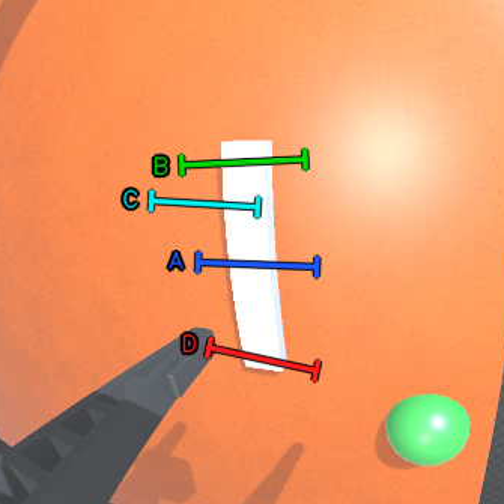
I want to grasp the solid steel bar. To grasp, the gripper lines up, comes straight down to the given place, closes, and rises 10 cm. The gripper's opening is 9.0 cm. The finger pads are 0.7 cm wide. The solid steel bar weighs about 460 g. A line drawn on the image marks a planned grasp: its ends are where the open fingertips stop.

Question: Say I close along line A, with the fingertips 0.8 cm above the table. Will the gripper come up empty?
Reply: No
